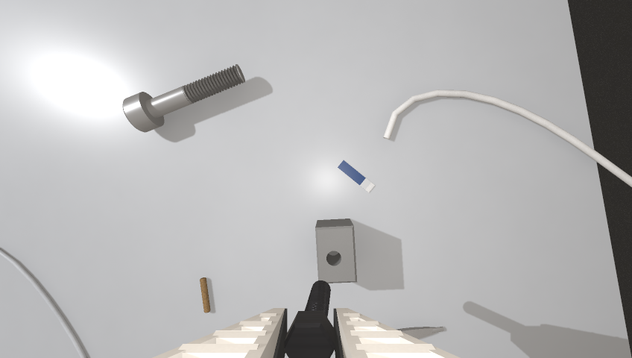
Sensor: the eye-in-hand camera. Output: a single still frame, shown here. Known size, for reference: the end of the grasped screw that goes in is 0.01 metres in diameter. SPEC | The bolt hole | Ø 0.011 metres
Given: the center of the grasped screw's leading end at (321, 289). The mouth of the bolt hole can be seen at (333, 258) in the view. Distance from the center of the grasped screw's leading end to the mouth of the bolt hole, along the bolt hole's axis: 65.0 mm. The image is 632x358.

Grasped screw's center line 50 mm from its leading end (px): (308, 346)
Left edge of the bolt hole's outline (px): (326, 258)
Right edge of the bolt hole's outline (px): (341, 258)
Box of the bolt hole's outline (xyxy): [326, 250, 341, 265]
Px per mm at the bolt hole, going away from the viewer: 1.4
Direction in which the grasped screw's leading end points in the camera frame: [0.10, 0.01, 0.99]
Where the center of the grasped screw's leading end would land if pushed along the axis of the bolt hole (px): (323, 255)
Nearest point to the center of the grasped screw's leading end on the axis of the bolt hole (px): (336, 293)

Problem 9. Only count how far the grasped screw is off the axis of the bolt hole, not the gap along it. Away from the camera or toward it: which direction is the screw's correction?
Away from the camera.

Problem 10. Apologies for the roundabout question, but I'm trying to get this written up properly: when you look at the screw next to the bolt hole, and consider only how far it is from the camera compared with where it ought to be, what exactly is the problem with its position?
It's too close to the camera
